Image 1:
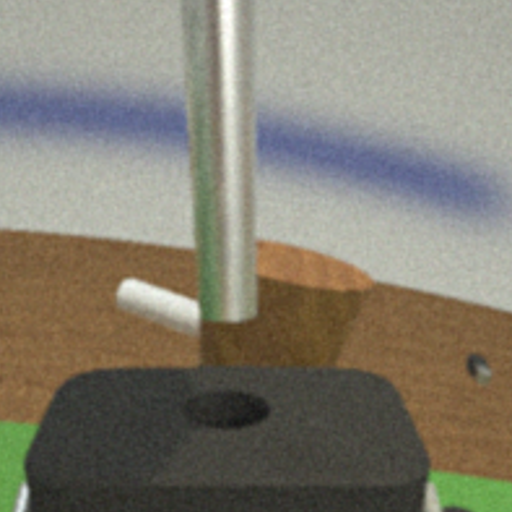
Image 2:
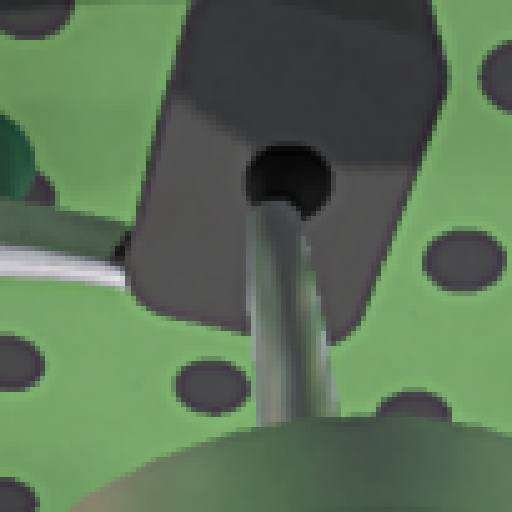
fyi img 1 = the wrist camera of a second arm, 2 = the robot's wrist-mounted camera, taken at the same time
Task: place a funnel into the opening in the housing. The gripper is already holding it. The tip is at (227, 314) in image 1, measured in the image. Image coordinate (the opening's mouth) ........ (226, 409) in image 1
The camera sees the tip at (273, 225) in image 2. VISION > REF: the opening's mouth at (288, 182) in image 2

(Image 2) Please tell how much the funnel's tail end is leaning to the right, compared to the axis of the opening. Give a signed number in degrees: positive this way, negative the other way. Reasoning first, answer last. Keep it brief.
Tip at (273, 225)
50 mm back along its center line: (306, 475)
If it were straight, that would be at (267, 481)
The difference has a component of 39.3 px to the right
At about 11.59 px/mm, that's 39.3 / 11.59 = 3.4 mm
Its tail end leans asin(3.4 / 50) = 4° that way, so its tip points to the left
Answer: +4
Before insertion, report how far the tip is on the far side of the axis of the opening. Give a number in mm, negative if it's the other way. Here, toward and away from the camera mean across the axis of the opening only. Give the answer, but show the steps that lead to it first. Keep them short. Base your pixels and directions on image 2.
Image 2: tip at (273, 225), opening at (288, 182)
Image 1: tip at (227, 314), opening at (226, 409)
Let g be the gap along the axis, d the offset away from image 2's camera, and s the offset to the right in image 2
s ≈ -1.7 mm
In image 2 it looks 5.0 mm out along the axis: 0.42 g + 0.91 d + 0.01 s = 5.0
In image 1 it looks 10.8 mm out along the axis: 0.91 g + 0.11 d + 0.41 s = 10.8
Solving: g = 12.7 mm, d = -0.3 mm
Answer: -0.3
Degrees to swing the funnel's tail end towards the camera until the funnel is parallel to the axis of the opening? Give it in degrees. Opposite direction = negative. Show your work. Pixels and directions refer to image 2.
If it were straight, the funnel would be seen about 26° from end-on
It's seen about 26° from end-on
Its tail end leans 26 - 26 = 0°
Answer: 0
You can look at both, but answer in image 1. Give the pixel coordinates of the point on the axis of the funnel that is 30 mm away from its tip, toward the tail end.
(219, 46)
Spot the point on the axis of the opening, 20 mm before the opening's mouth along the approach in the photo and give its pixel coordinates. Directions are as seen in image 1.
(226, 248)
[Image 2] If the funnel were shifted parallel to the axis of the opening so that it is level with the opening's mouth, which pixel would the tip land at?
(275, 180)
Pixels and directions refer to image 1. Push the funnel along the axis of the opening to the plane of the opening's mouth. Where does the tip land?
(227, 415)
